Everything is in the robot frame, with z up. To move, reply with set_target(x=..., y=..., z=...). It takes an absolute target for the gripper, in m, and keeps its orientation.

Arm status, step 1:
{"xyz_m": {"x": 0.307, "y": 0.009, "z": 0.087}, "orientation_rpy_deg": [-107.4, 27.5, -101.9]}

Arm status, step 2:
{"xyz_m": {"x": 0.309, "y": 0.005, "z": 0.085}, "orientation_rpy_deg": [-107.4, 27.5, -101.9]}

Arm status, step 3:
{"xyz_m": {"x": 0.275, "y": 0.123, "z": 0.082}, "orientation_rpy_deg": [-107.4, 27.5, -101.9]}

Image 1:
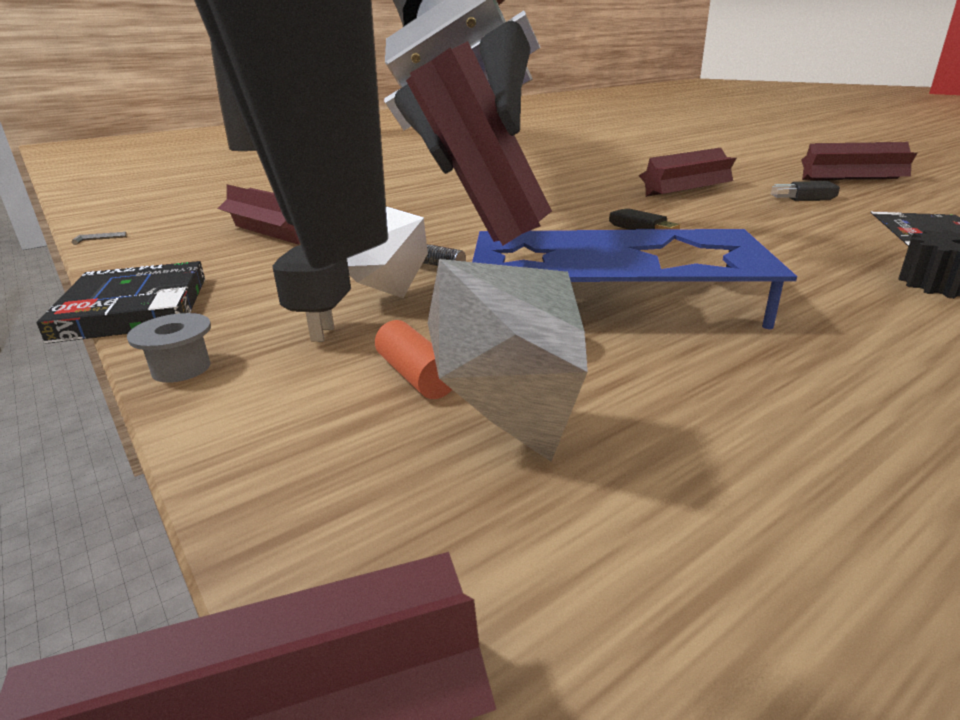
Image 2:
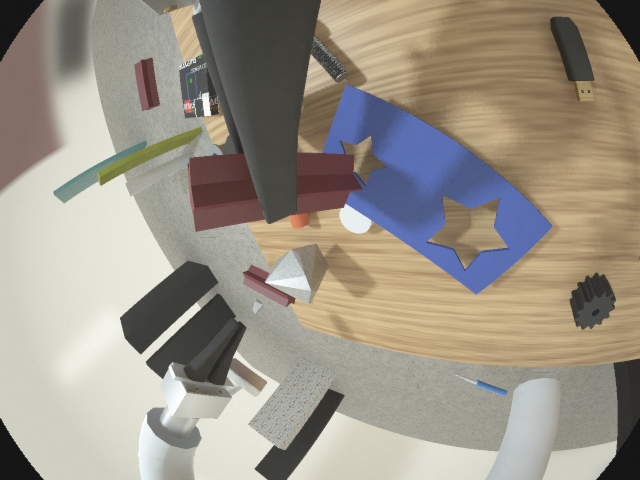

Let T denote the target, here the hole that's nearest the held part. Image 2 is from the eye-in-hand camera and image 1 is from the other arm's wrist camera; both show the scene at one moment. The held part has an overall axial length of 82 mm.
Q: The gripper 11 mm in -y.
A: set_target(x=0.275, y=0.112, z=0.082)

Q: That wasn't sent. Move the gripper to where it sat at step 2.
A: set_target(x=0.309, y=0.005, z=0.085)
